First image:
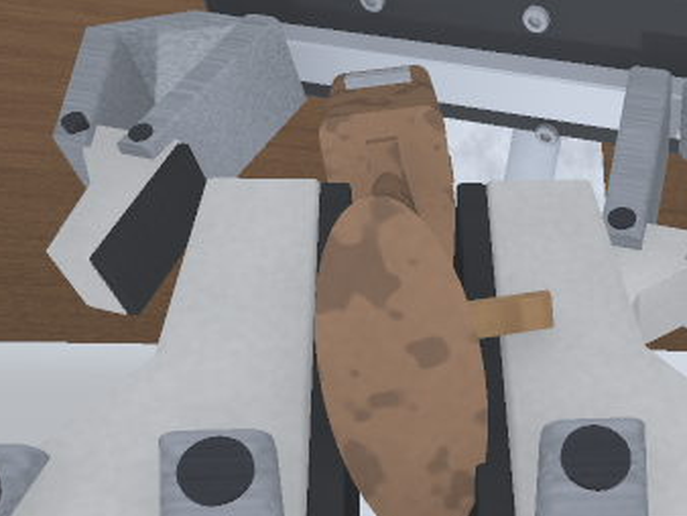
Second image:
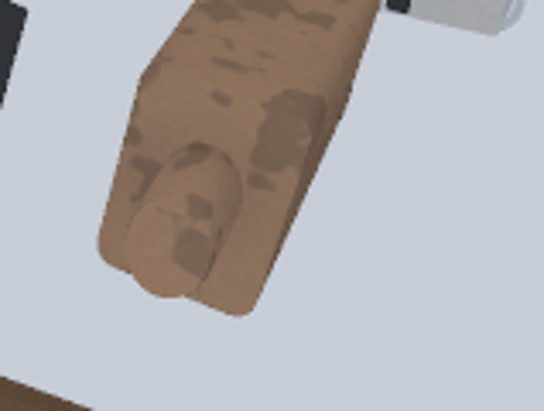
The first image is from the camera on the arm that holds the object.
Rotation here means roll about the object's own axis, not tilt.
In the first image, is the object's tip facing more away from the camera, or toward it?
away
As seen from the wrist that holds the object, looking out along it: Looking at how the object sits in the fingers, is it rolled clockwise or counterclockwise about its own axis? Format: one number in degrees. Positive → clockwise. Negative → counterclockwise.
-8
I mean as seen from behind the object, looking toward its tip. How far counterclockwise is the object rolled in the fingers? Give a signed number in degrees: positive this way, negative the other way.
8
